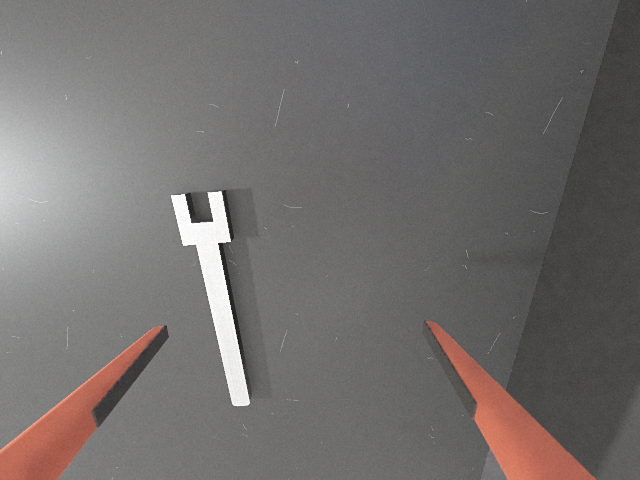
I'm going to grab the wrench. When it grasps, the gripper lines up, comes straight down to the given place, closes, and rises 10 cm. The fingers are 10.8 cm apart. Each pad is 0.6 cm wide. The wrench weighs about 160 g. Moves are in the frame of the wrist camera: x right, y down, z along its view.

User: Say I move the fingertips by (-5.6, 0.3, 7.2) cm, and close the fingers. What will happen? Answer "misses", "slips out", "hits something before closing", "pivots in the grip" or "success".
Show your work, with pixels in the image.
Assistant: Open fingertips: (141, 301) and (301, 298)
Their height above the table: 0.5 cm
Way in: clear.
The fingers overlap it by 0.3 cm from their tips.
Width at the pads: 1.3 cm
Once gripped, the pads press on it head-on.
Weight: about 160 g
Center of mass: (221, 300), 0.1 cm horizontally from the middle of where it's gripped
The pads can hold that.
Answer: success
